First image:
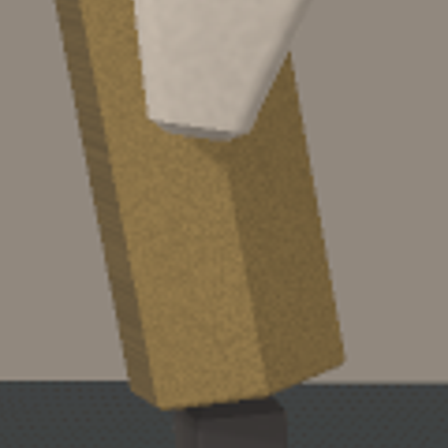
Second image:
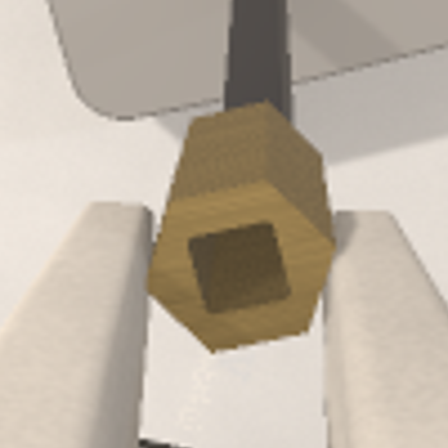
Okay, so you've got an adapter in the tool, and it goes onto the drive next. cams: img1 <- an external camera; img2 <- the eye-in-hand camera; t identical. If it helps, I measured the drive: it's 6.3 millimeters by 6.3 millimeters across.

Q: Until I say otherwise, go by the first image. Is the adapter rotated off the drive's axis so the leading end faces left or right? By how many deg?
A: right, 9°
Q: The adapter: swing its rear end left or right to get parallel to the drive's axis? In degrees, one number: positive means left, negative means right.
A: -9
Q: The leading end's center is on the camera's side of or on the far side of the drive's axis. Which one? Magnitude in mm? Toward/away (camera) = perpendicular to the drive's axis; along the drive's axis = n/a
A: camera's side, 1.3 mm
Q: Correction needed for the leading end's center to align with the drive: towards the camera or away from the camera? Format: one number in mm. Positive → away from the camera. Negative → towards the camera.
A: +1.3
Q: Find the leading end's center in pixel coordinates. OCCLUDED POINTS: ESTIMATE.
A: (237, 380)
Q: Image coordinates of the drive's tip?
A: (229, 394)
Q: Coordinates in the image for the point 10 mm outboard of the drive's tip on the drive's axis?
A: (225, 249)
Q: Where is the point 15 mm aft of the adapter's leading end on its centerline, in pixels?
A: (197, 164)
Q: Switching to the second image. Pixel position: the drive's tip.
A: (258, 161)
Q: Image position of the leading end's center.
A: (245, 171)
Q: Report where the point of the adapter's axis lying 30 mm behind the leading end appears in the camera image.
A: (239, 268)
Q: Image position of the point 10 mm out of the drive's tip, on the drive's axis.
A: (258, 203)
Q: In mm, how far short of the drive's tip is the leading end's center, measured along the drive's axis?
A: 1.2 mm
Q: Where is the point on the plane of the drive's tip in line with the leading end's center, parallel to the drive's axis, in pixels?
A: (245, 166)
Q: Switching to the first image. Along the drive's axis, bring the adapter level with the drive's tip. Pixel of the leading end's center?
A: (238, 397)
